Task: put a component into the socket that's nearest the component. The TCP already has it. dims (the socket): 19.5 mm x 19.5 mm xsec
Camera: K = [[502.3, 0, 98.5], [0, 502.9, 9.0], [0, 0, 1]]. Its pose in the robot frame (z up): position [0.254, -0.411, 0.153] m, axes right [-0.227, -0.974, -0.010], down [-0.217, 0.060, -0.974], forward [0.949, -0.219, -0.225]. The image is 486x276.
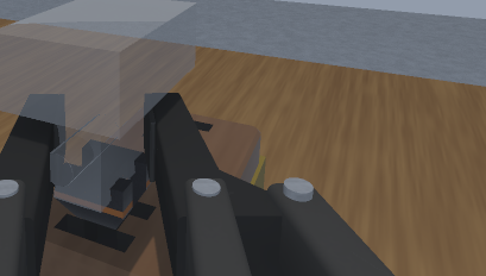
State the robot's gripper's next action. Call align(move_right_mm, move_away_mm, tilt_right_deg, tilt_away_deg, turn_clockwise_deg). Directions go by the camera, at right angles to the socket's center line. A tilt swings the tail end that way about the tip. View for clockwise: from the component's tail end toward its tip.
align(0.1, 0.2, 0, 0, 0)
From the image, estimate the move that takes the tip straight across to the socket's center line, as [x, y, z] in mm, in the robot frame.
[0.2, -0.2, 0.0]
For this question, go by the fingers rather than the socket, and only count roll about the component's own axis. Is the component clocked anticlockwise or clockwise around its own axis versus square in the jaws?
Clockwise
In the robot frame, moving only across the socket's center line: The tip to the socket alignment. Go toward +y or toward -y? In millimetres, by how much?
0 mm
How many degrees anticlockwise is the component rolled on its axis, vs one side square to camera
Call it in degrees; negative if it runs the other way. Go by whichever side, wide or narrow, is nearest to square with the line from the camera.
-28
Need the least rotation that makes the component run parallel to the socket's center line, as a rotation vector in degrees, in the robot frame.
[0, 0, 0]
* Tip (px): [106, 210]
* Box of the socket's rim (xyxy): [58, 188, 153, 251]
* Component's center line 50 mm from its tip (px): [104, 20]
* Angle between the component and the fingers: 90°
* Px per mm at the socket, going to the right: 3.9
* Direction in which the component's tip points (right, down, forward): [0.01, 0.97, 0.23]
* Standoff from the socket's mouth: 2 mm
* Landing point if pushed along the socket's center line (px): [106, 217]
